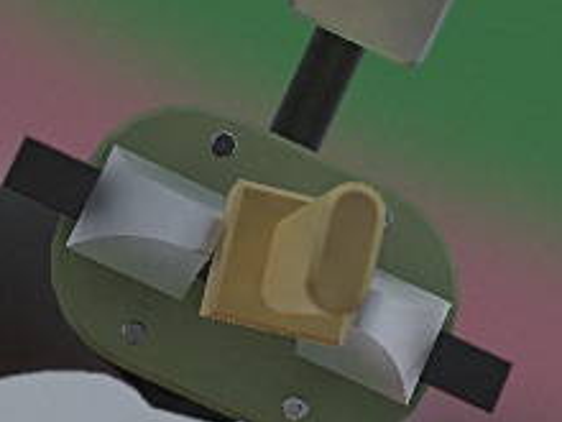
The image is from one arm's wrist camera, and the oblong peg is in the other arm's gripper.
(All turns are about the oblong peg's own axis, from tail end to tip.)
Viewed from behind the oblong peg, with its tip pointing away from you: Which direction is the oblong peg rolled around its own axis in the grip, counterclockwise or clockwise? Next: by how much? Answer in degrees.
clockwise, 11°
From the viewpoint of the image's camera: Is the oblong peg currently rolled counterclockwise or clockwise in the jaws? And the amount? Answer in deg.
counterclockwise, 11°
